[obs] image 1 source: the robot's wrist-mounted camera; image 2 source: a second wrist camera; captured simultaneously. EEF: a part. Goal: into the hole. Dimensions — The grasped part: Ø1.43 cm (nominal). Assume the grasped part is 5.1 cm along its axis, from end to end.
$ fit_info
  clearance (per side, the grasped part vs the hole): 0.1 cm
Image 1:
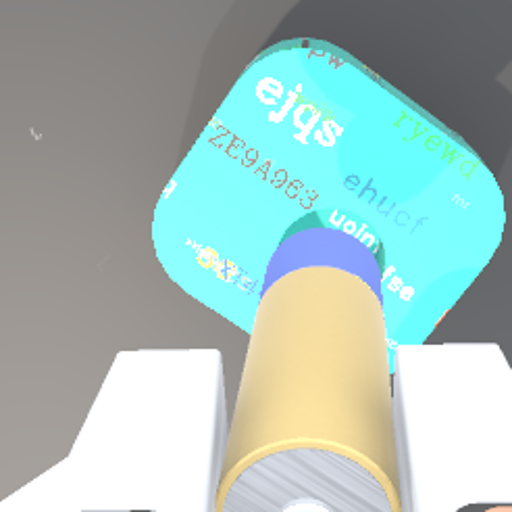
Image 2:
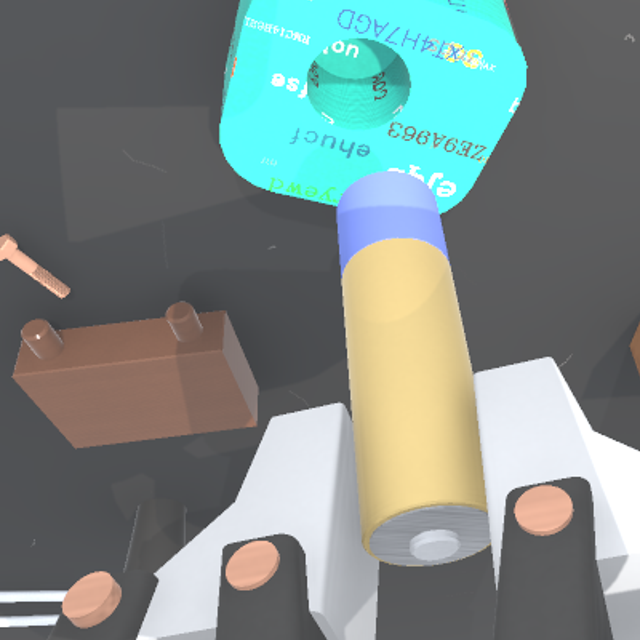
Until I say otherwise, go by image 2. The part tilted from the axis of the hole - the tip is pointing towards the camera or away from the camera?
away
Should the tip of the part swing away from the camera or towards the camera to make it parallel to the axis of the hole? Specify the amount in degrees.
towards, 2 deg
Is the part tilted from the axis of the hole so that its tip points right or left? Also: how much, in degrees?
left, 1 deg
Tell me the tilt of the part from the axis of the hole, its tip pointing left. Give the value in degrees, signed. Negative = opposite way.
1
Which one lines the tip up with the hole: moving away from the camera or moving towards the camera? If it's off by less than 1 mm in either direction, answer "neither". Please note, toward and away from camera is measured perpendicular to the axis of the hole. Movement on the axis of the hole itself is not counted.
towards
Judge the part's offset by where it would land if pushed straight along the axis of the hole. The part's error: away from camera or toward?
Away from the camera.
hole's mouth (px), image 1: x=330, y=262
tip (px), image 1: x=322, y=282
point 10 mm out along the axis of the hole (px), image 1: x=331, y=284
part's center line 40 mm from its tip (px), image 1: x=311, y=454
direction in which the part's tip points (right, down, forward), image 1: [0.03, -0.37, 0.93]
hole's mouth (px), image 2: x=358, y=86
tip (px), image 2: x=387, y=210
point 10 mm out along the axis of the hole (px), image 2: x=362, y=126
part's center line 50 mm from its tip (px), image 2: x=434, y=538
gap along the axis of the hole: 23.4 mm
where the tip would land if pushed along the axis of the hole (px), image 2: x=375, y=110
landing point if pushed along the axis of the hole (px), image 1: x=322, y=229
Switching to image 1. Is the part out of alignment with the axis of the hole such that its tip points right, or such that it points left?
right
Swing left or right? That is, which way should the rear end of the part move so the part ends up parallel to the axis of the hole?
right
